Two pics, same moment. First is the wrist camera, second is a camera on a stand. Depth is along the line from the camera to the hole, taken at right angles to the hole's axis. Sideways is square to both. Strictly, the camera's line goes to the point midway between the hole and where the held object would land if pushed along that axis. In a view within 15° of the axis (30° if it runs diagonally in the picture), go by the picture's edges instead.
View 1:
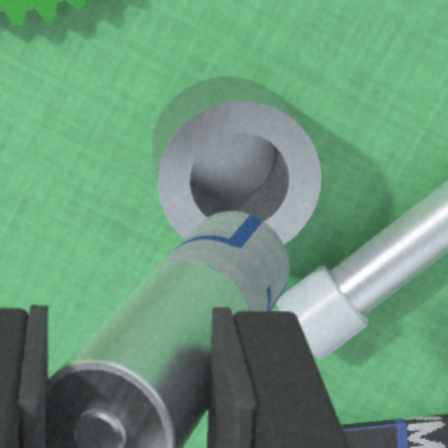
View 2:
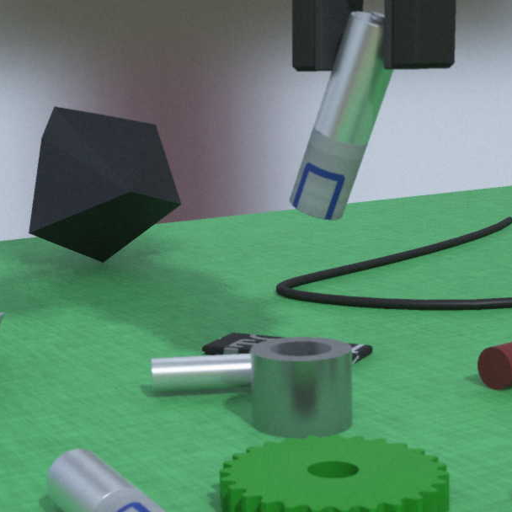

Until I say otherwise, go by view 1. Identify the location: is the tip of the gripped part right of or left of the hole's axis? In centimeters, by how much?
0.5 cm left

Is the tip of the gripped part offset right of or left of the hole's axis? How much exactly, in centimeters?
0.5 cm left

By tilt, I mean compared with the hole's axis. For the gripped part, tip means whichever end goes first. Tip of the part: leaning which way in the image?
Right

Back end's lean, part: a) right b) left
b
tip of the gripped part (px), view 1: [237, 261]
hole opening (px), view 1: [239, 181]
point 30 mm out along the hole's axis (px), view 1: [266, 241]
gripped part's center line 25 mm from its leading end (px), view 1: [181, 332]
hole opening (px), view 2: [300, 348]
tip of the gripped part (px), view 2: [315, 209]
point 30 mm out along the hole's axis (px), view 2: [298, 236]
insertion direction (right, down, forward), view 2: [0.04, 0.98, 0.22]
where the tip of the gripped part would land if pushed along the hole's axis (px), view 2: [317, 350]
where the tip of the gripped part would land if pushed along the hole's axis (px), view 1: [209, 182]

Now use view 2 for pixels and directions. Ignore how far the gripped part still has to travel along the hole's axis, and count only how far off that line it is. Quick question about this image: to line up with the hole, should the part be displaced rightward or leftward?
It should be displaced leftward.

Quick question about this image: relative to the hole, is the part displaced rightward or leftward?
It's displaced rightward.
